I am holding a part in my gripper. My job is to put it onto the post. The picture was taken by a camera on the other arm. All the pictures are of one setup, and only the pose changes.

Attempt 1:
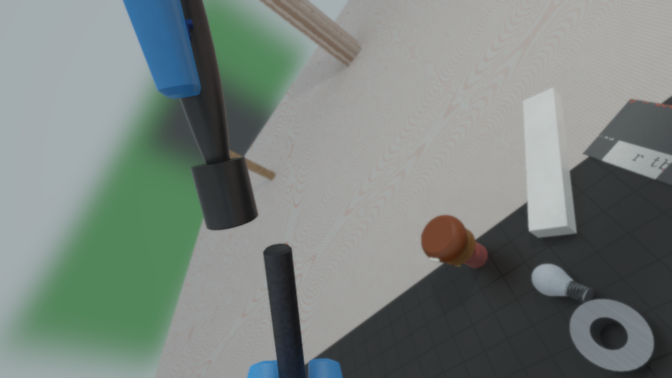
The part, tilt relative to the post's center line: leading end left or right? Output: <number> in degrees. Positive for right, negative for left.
5
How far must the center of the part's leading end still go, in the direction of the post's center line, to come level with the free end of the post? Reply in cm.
0.42 cm

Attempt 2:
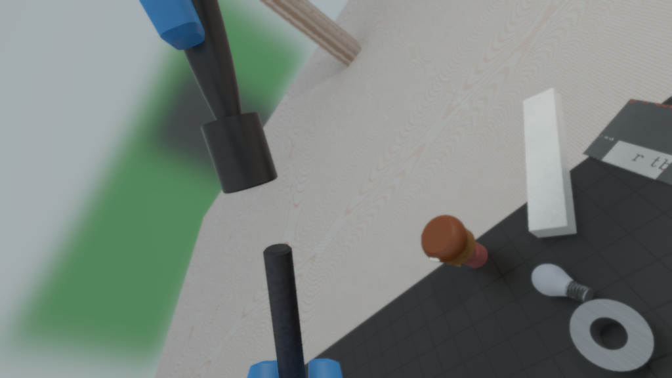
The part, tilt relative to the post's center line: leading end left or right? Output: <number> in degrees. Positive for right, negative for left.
10
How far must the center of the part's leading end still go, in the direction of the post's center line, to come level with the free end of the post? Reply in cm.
1.19 cm

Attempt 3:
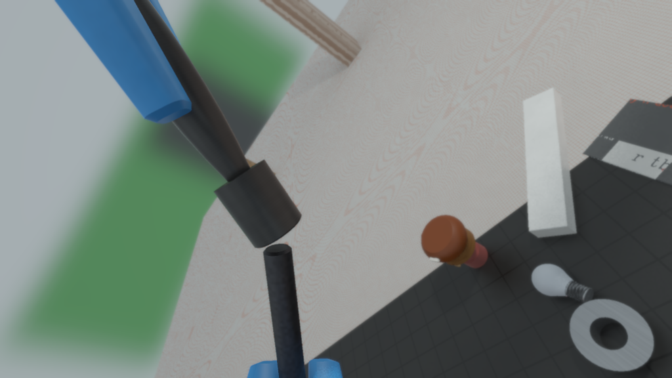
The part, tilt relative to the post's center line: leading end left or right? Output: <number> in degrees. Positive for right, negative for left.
27
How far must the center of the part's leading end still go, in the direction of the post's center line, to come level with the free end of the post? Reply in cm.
0.35 cm

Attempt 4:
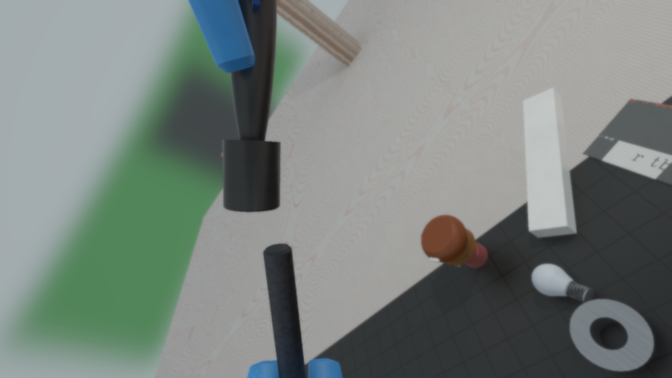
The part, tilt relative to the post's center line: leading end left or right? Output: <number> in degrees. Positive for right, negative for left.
-7
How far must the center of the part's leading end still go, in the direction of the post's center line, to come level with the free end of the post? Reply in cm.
0.78 cm

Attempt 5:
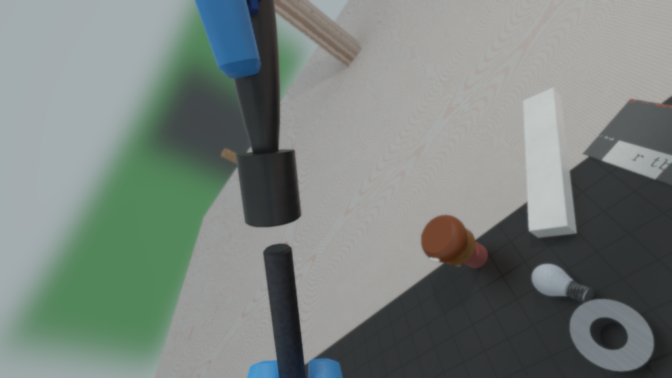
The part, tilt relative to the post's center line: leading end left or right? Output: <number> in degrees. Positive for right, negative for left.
0
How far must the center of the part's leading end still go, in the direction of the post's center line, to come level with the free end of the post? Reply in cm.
0.57 cm

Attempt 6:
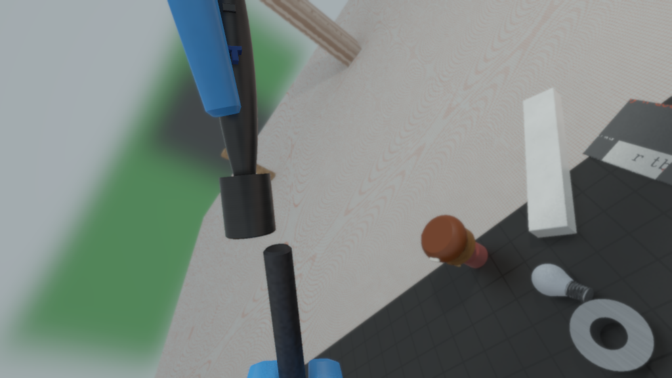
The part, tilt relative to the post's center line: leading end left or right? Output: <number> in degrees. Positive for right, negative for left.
-1
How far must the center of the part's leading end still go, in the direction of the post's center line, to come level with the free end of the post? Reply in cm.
0.08 cm
